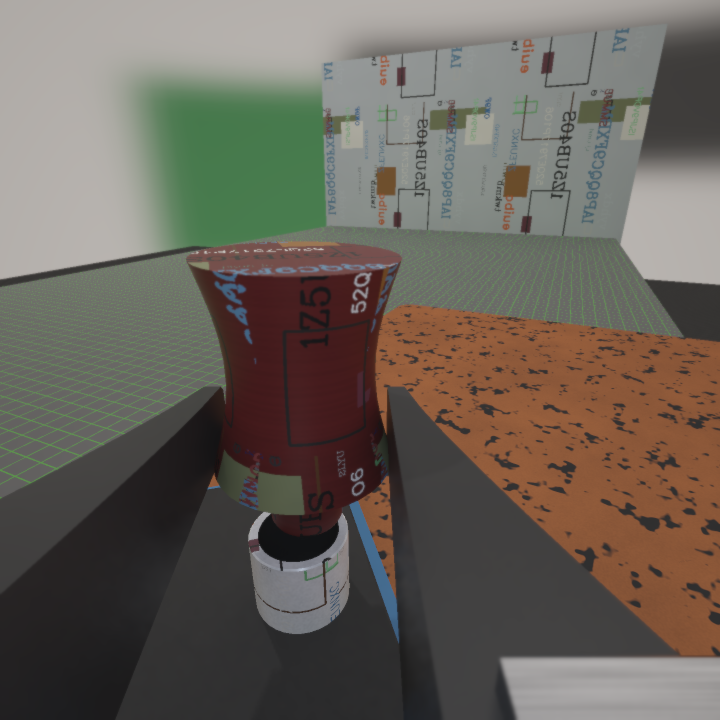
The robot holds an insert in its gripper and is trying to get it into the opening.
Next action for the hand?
Shift the insert 2.6 mm left and 1.5 mm toward the camera. Then slide it straight in.
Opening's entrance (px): (298, 529)
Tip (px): (307, 511)
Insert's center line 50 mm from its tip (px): (300, 337)
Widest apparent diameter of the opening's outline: 82 px
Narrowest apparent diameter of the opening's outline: 58 px
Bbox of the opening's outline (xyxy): [257, 502, 338, 561]
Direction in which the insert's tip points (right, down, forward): [-0.02, 0.93, 0.38]
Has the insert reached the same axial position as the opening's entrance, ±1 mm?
No
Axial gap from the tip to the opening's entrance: 4.5 mm
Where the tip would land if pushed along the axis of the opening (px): (308, 524)
